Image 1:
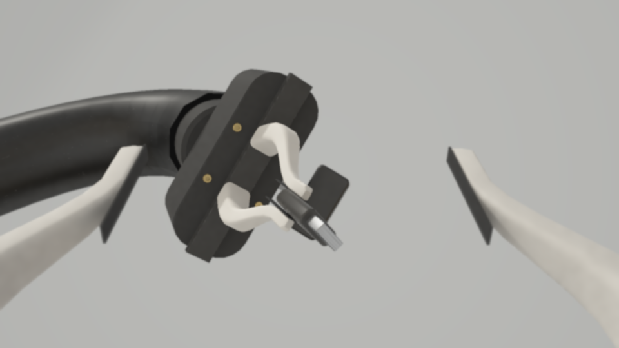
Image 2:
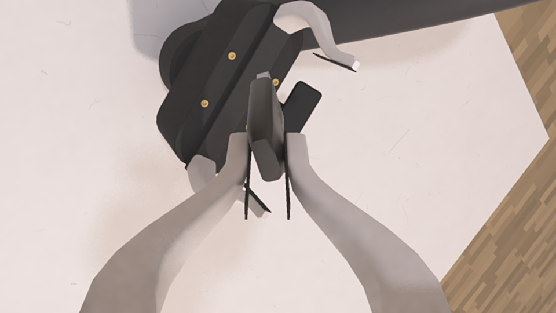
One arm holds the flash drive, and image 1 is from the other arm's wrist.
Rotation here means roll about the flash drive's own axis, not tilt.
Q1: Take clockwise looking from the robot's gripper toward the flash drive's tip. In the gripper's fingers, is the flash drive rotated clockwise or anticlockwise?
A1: anticlockwise

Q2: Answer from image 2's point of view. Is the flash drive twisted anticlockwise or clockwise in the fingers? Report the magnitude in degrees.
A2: 16.8° anticlockwise

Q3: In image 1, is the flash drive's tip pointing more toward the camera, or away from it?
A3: toward

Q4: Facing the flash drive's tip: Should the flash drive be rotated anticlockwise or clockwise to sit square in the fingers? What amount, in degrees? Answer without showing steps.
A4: 16.8° anticlockwise

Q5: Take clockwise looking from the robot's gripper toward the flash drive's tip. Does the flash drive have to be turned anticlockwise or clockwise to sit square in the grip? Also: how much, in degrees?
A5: 16.8° clockwise
